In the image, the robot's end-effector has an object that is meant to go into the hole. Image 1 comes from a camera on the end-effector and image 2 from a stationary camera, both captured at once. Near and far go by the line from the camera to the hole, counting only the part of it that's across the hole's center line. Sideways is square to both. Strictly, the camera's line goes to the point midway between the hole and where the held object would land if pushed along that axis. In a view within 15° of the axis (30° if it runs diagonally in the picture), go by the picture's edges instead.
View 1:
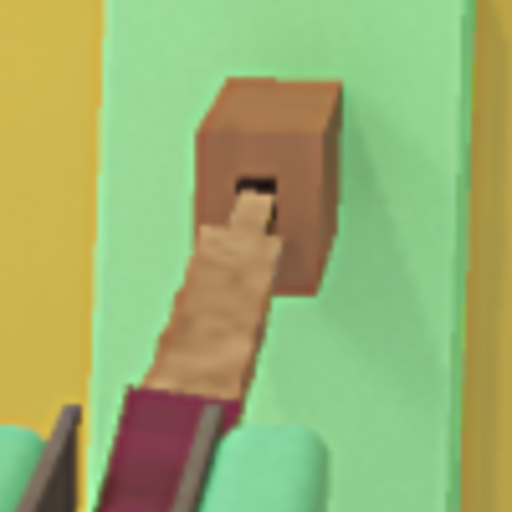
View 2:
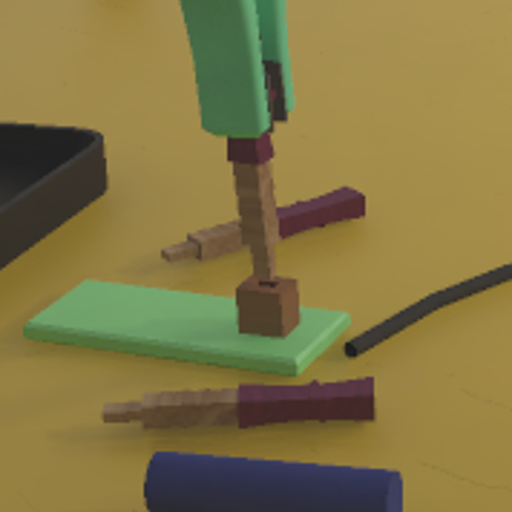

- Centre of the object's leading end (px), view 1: (251, 226)
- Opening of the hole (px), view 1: (256, 214)
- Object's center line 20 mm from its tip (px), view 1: (200, 385)
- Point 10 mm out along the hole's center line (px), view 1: (228, 279)
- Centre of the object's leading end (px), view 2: (265, 276)
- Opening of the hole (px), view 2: (266, 283)
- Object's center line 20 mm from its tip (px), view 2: (255, 195)
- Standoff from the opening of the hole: 1.7 mm
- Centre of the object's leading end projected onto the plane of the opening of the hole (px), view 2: (266, 283)
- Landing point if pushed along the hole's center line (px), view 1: (256, 215)
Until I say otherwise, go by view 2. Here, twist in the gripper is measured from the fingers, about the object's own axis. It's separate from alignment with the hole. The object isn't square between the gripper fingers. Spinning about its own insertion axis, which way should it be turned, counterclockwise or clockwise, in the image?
counterclockwise
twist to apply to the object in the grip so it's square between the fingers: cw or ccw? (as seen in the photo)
ccw
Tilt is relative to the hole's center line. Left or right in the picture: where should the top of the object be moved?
Right
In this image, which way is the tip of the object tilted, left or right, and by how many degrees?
Right, 3 degrees
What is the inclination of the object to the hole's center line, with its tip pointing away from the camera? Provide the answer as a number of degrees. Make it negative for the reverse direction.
1
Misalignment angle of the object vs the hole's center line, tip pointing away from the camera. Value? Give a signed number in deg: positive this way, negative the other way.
1
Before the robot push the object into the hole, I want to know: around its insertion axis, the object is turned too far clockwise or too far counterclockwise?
Too far clockwise
